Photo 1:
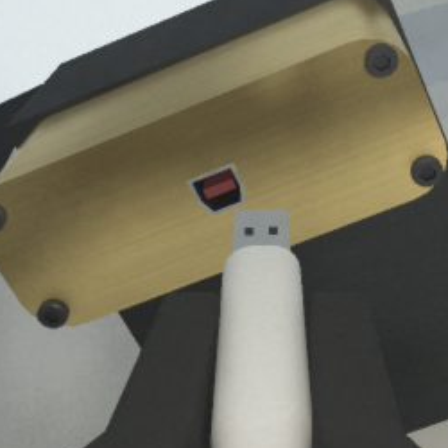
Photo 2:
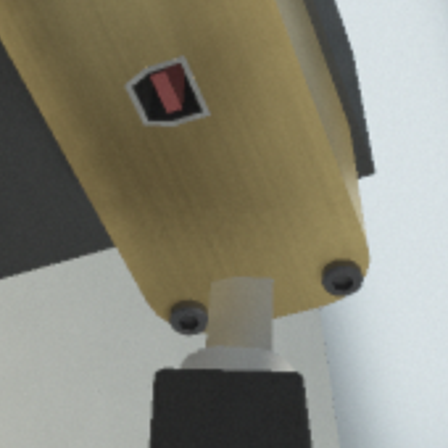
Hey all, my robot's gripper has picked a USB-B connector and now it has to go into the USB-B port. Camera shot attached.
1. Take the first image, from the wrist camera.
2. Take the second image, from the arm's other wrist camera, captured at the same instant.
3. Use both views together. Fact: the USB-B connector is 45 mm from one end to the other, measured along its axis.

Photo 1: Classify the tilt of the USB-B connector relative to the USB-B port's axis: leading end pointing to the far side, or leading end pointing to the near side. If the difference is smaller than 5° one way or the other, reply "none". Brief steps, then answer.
If it were straight, the USB-B connector would be seen about 34° from end-on
It's seen about 35° from end-on
Its rear end leans 35 - 34 = 1° to the far side, so its leading end points to the near side
Final answer: none
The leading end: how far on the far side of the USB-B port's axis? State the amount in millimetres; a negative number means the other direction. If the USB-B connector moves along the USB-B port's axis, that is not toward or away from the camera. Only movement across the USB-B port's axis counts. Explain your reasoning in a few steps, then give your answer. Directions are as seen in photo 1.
Photo 1: leading end at (261,228), USB-B port at (219,191)
Photo 2: leading end at (240,299), USB-B port at (165,95)
Let g be the gap along the axis, d the offset away from photo 1's camera, and s the offset to the right in photo 1
s ≈ 8.1 mm
In photo 1 it looks 4.7 mm out along the axis: 0.52 g + 0.86 d - 0.05 s = 4.7
In photo 2 it looks 11.7 mm across the axis (right is positive): -1.0 d - 0.05 s = 11.7
Solving: g = 29.8 mm, d = -12.1 mm
Final answer: -12.1
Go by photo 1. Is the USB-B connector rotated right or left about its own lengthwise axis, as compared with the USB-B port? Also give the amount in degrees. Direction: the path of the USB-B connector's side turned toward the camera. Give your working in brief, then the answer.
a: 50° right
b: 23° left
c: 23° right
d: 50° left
Across its leading end, its midline runs from (235,229) to (287,227)
Matched to the USB-B port, that would run from (238,238) to (285,219)
So it's rolled about 23° right
Final answer: c
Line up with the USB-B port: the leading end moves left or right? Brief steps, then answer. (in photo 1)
Leading end at (261,228), USB-B port at (219,191)
Gap along the axis ≈ 29.8 mm
Pushed straight in, it lands at (266,141)
Its miss has a component of 41.1 px right
Scale that way ≈ 5.06 px/mm
Offset = 41.1 / 5.06 = 8.1 mm
Final answer: Left
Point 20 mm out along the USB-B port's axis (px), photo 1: (208,251)
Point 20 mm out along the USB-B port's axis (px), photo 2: (156,181)
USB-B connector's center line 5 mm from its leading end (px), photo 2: (239,330)
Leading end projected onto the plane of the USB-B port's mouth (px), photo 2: (240,155)
